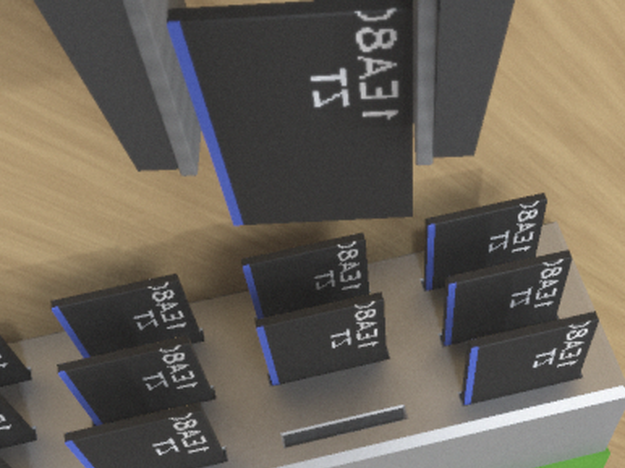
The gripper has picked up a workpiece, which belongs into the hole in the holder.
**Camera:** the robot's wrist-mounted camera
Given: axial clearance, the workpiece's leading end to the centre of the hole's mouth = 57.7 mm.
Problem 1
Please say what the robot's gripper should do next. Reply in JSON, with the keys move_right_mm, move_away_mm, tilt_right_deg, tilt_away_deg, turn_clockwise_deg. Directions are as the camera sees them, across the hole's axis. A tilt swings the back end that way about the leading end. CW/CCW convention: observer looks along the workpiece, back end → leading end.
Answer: {"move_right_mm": -1.5, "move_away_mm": -1.1, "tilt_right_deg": 1, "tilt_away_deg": 5, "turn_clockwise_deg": -12}
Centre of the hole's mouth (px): [344, 426]
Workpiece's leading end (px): [323, 215]
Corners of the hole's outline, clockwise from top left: [282, 434], [402, 406], [406, 417], [285, 446]
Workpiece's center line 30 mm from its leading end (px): [291, 25]
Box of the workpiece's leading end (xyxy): [234, 204, 413, 226]
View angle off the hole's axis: 28.2 degrees
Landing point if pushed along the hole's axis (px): [351, 420]
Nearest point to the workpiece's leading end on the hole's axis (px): [313, 223]
